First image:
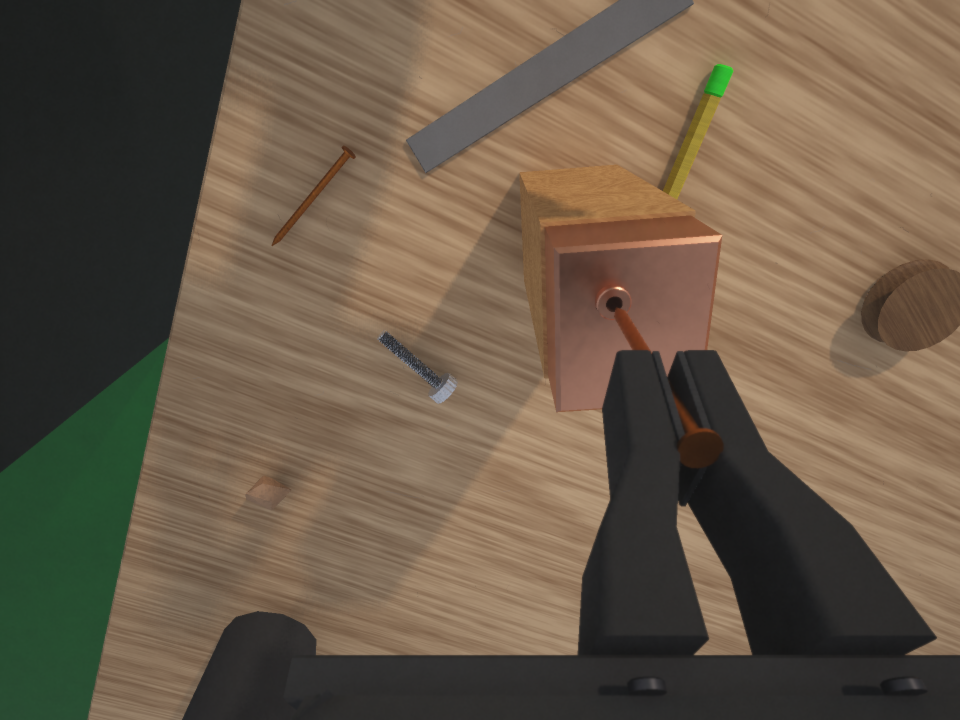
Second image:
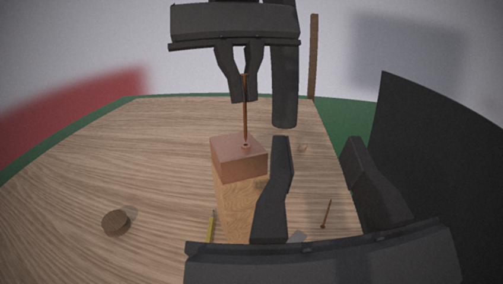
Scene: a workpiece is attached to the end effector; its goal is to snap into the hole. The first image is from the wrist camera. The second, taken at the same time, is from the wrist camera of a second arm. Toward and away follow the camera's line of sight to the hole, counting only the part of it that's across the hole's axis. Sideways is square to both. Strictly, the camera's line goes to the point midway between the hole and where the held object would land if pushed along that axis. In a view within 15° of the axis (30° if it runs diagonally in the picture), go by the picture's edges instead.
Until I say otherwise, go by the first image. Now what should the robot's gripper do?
It's lined up and straight, so slide it straight in.
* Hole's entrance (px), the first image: [614, 304]
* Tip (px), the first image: [616, 308]
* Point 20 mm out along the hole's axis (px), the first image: [630, 331]
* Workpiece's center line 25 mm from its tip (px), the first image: [638, 345]
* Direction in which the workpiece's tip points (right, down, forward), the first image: [0.00, -0.47, 0.88]
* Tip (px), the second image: [245, 142]
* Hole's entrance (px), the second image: [245, 144]
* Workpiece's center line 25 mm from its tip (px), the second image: [245, 118]
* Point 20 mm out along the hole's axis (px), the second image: [245, 126]
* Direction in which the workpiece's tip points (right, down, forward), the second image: [0.01, 0.89, 0.46]
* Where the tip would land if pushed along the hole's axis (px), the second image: [245, 144]
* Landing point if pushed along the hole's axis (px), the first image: [614, 304]
